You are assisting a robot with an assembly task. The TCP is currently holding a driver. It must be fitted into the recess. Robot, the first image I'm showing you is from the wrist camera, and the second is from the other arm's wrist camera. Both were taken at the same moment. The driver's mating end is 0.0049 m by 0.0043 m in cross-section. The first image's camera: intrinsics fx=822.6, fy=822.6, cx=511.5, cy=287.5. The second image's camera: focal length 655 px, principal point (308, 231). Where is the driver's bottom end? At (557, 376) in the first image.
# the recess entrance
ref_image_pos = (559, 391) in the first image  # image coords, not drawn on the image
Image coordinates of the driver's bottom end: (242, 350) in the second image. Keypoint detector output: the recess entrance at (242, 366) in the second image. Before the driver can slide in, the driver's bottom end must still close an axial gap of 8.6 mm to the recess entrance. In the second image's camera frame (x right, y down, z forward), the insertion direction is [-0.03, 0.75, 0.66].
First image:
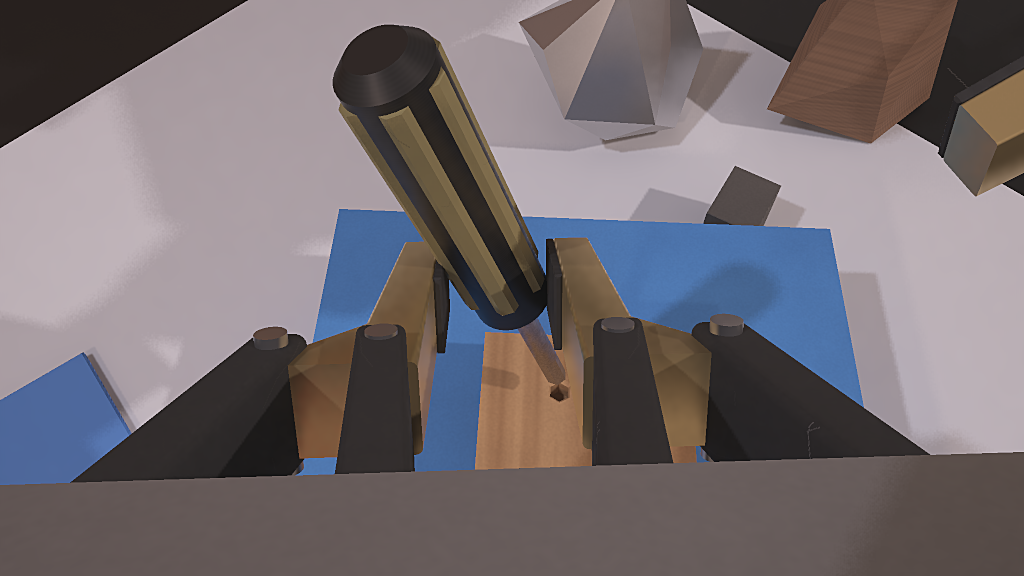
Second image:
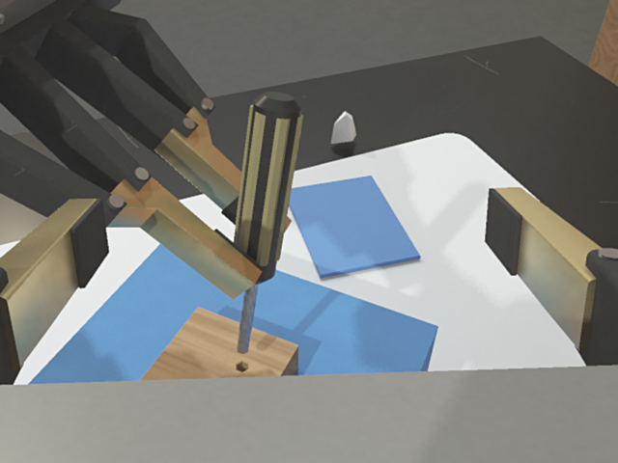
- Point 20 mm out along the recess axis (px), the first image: (563, 354)
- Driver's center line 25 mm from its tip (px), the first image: (528, 325)
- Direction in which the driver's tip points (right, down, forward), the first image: [0.29, 0.53, 0.80]
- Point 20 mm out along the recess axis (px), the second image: (240, 334)
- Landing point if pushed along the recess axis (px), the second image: (243, 364)
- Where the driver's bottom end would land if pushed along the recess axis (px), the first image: (555, 391)
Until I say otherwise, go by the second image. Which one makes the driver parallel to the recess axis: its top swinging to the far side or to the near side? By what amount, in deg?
Near side, 14°
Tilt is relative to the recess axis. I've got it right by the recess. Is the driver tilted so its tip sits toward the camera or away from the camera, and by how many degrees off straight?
Tip toward the camera, 14°
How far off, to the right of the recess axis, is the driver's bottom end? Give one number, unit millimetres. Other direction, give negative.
0.4
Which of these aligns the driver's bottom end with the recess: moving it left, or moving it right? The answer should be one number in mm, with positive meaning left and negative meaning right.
0.4
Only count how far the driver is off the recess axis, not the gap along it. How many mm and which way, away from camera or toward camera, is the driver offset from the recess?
0.9 mm away from the camera.
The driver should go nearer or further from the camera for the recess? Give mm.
Nearer, 0.9 mm.
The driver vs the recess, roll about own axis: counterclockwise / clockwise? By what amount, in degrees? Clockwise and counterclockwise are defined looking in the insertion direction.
Counterclockwise, 5°
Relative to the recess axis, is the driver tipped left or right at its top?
Right
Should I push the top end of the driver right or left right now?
Left
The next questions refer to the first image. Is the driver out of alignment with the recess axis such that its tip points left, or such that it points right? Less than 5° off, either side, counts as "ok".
Right
